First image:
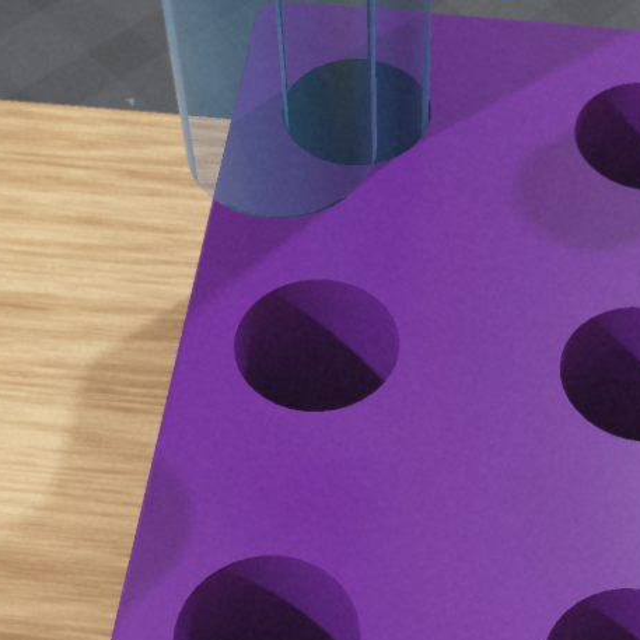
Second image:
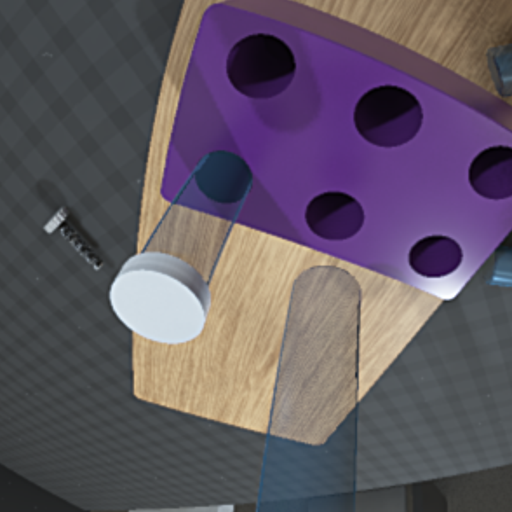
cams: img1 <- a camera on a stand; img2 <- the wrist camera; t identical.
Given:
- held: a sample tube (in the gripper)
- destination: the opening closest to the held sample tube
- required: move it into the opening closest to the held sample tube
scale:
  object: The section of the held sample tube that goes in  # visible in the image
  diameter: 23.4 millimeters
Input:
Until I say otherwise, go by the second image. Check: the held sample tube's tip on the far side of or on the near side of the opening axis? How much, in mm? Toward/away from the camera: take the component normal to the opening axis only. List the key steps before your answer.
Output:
The second image: tip at (326, 290), opening at (334, 216)
The first image: tip at (282, 152), opening at (316, 343)
Let g be the gap along the axis, d the offset away from the second image's camera, and s the offset to the right in the second image
s ≈ 0.6 mm
In the second image it looks 24.7 mm out along the axis: 0.55 g + 0.83 d = 24.7
In the first image it looks -2.7 mm across the axis (right is positive): -1.0 d + 0.1 s = -2.7
Solving: g = 40.7 mm, d = 2.8 mm
Final answer: far side, 2.8 mm
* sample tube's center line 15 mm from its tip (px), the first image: (274, 61)
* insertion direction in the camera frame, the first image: [-0.02, 0.56, 0.83]
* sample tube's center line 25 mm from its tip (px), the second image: (320, 347)
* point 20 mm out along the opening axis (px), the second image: (330, 246)
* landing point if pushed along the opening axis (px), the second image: (335, 222)
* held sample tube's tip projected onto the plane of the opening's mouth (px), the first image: (298, 349)
